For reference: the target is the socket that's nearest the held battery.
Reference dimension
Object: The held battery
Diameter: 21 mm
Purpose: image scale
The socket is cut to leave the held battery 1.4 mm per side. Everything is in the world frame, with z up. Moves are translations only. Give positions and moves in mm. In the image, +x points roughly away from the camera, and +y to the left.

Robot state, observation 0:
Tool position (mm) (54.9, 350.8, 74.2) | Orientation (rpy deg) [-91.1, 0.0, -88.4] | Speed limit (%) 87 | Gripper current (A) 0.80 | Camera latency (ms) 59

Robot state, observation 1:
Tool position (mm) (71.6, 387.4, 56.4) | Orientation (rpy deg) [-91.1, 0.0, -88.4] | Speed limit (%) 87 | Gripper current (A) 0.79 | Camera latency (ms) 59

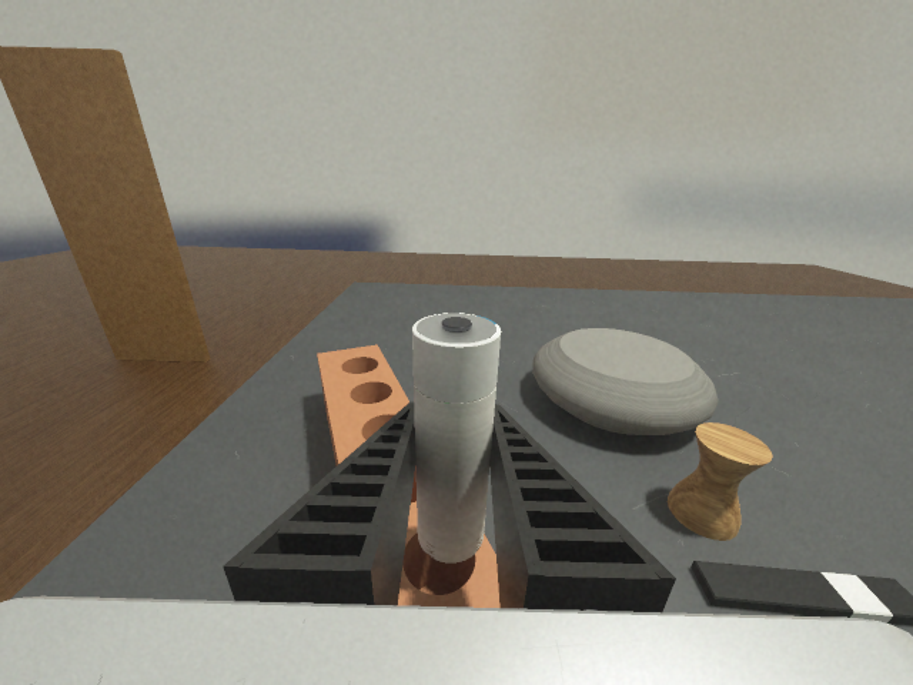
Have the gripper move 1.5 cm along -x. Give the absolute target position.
(56.6, 387.4, 56.4)

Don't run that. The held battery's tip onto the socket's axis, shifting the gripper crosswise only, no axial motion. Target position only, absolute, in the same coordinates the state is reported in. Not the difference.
(70.7, 390.9, 56.4)
